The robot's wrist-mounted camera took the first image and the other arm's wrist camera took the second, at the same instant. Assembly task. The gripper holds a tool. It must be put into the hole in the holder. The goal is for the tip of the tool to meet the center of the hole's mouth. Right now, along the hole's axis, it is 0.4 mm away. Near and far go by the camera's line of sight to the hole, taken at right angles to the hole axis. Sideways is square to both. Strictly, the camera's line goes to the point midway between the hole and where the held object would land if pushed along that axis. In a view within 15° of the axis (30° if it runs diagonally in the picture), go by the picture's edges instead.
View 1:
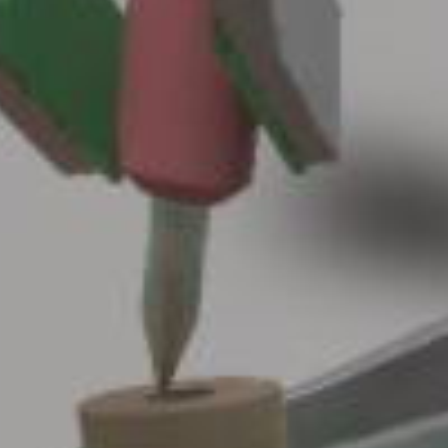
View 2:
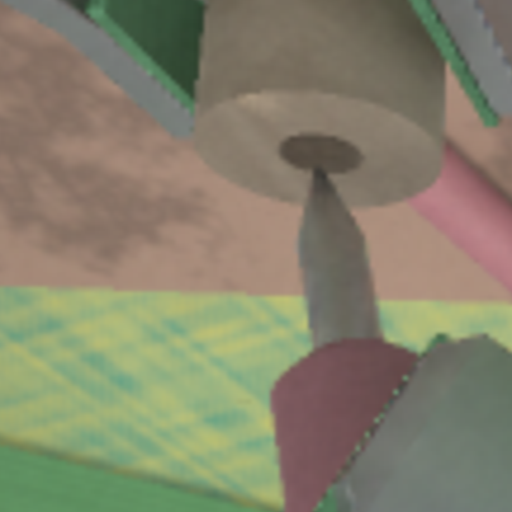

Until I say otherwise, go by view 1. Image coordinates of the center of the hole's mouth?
(181, 394)
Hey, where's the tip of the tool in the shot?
(162, 391)
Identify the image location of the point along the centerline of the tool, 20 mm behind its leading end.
(183, 176)
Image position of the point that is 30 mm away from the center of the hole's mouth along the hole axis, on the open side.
(132, 55)
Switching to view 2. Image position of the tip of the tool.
(318, 169)
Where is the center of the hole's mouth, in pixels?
(321, 154)
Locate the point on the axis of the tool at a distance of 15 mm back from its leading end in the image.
(345, 327)
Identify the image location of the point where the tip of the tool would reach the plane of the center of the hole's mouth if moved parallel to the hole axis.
(318, 164)
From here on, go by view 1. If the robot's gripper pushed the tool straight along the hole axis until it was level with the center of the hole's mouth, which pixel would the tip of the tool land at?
(162, 396)
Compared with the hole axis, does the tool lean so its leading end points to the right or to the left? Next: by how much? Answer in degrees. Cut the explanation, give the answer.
12.3 degrees left
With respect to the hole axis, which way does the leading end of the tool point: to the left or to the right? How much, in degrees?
12.3 degrees left
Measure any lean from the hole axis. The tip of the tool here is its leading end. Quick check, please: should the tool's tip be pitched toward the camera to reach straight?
Yes
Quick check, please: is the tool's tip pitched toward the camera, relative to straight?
No
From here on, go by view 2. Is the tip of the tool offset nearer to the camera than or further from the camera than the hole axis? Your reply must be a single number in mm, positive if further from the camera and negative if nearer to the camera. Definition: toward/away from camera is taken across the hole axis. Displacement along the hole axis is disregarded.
1.6
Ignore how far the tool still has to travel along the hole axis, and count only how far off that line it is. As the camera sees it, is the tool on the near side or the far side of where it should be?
the far side
